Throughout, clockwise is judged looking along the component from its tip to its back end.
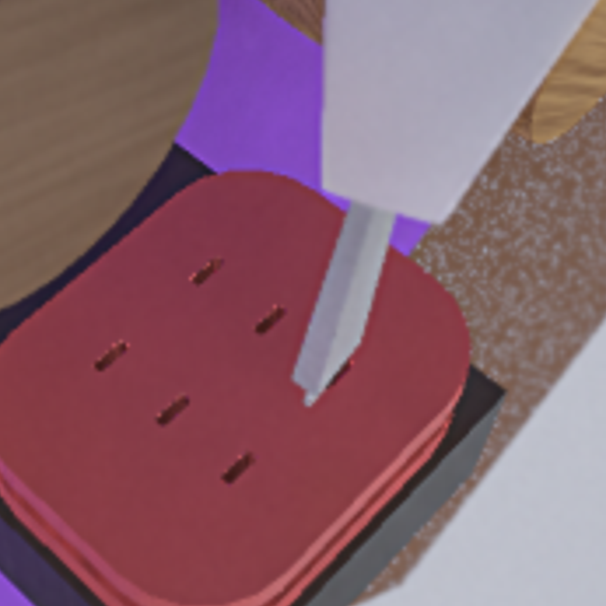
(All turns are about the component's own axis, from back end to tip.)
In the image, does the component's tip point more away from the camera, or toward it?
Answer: away

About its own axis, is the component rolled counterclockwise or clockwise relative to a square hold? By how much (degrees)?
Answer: 18.5° counterclockwise
